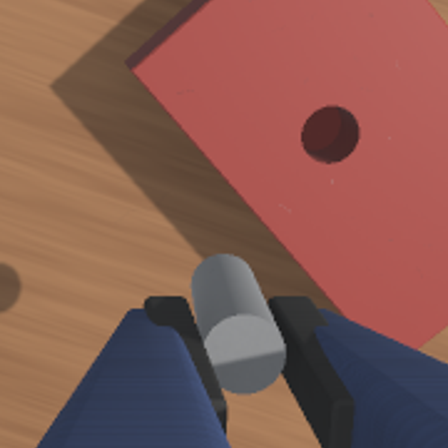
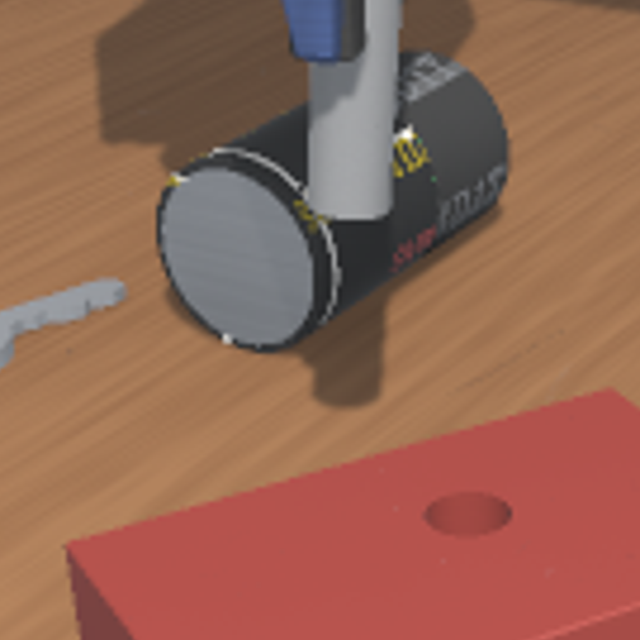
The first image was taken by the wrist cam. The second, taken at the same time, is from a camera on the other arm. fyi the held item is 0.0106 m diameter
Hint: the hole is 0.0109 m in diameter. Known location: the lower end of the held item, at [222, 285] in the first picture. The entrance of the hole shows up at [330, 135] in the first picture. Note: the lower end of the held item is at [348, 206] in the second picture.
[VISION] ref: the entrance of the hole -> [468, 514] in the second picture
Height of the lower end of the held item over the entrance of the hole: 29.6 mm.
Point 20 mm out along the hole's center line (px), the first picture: [358, 153]
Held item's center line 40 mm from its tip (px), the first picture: [241, 347]
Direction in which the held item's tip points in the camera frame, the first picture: [0.09, -0.21, 0.97]
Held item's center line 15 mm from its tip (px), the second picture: [353, 88]
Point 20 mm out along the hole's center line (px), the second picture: [463, 368]
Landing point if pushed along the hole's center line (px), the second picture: [362, 412]
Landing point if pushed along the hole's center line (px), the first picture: [200, 240]
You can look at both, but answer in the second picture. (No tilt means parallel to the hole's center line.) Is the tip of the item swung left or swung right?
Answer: It's swung left.
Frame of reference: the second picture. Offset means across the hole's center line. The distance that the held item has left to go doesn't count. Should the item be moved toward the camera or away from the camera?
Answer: toward the camera
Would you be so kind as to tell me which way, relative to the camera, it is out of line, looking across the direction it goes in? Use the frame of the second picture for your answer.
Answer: Away from the camera
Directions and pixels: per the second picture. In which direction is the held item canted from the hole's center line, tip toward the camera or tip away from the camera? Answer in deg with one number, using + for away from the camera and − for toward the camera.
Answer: -3
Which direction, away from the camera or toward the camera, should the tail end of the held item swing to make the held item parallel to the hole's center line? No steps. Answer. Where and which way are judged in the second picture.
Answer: Toward
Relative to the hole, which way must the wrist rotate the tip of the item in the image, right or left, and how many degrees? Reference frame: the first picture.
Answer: Left, 5 degrees
